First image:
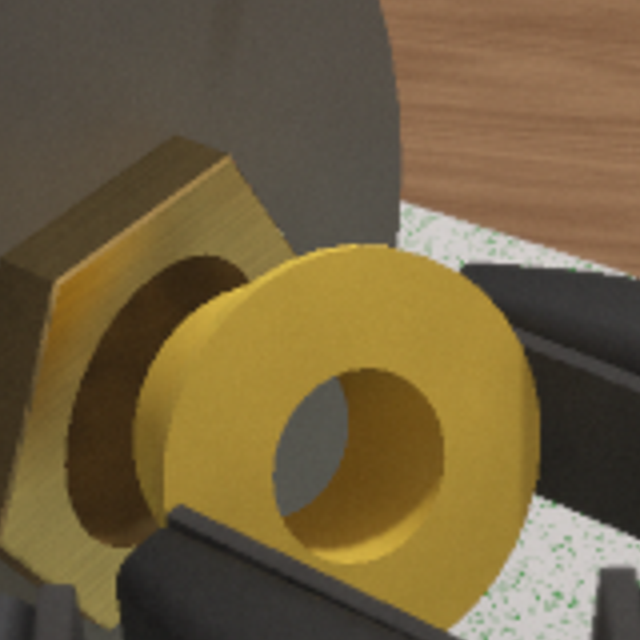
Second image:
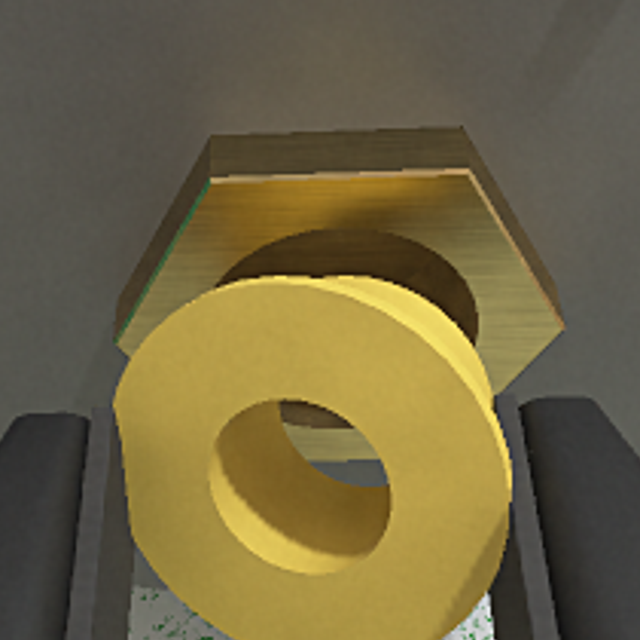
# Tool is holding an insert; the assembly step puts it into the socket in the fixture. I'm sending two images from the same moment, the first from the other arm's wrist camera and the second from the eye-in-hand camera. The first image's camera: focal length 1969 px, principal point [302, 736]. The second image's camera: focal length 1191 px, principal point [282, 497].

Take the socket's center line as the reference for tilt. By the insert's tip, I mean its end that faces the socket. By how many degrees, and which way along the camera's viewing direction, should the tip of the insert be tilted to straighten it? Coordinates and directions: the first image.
31.5° toward the camera

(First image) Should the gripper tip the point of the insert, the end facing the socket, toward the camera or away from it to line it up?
Toward the camera

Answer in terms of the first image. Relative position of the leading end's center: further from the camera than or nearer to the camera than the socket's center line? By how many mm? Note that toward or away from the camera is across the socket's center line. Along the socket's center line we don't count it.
0 mm

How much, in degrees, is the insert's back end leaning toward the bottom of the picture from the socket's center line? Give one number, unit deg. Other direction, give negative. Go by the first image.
-1.2

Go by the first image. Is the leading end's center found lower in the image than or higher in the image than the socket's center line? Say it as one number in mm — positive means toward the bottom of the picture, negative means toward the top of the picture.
-2

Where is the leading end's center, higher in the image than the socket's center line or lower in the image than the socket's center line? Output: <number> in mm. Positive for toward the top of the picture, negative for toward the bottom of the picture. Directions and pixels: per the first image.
2

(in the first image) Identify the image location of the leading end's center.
[268, 431]

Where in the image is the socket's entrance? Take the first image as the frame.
[168, 405]

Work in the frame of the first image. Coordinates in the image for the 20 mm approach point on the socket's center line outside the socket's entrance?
[323, 475]

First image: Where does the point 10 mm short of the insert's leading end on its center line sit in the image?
[314, 449]

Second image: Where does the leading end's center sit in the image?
[358, 410]

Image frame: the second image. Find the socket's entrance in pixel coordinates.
[338, 337]

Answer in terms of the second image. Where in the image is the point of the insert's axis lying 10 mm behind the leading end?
[328, 448]

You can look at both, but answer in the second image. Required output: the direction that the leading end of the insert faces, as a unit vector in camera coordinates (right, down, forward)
[0.35, -0.45, 0.82]

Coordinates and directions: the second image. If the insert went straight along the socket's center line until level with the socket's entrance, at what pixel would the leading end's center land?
[352, 331]

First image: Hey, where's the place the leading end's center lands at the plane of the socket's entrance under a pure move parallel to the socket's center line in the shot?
[177, 390]
